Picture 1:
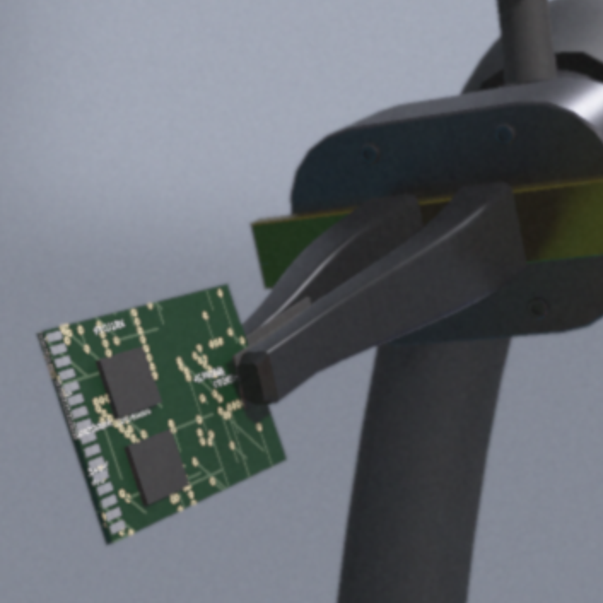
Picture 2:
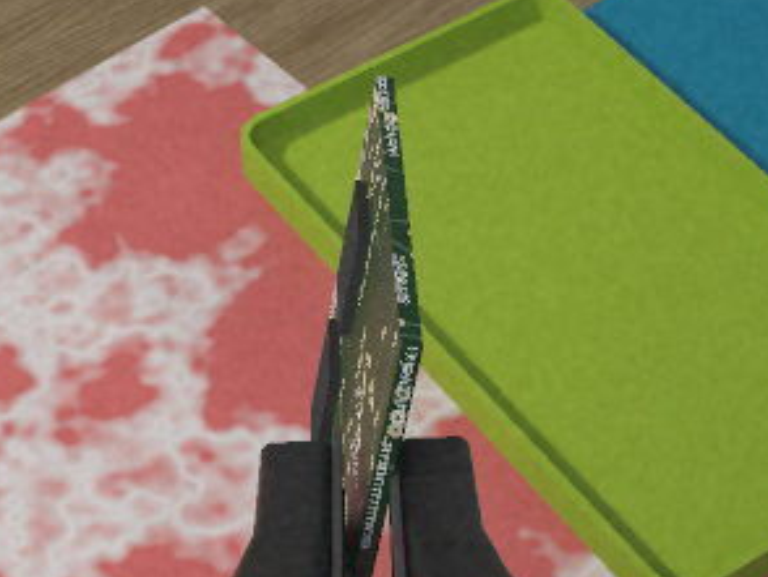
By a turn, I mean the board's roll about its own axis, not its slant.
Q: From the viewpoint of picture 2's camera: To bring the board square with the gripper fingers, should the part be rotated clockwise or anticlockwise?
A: Anticlockwise
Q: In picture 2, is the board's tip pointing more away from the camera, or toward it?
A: Away
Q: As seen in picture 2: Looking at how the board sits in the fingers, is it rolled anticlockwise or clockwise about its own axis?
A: Clockwise
